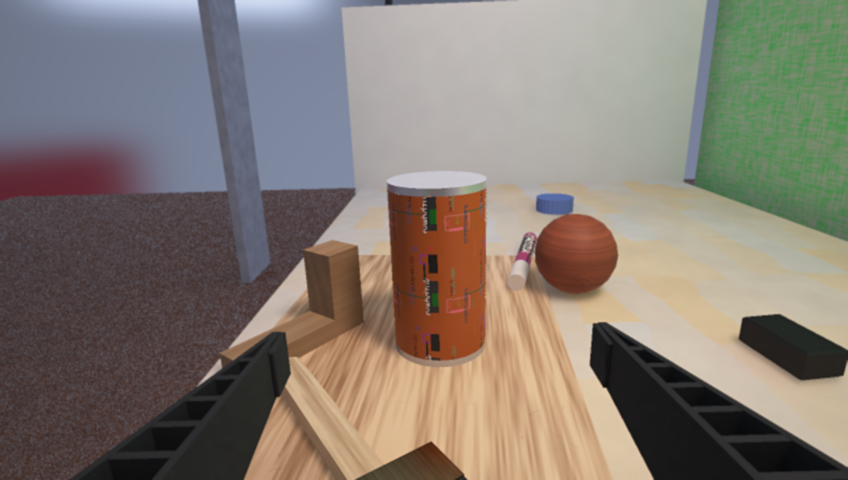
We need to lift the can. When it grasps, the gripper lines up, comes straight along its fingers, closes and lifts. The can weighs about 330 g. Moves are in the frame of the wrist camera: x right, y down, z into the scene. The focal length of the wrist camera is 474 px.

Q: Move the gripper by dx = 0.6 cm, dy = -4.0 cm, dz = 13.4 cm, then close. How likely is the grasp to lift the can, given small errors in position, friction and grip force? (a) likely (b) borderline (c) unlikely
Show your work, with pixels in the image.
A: Open fingertips: [357, 240] and [524, 235]
Their height above the table: 8.9 cm
Way in: clear.
The fingers overlap it by 0.7 cm from their tips.
They meet a corner or a slope.
That's too steep for friction to hold.
Answer: c
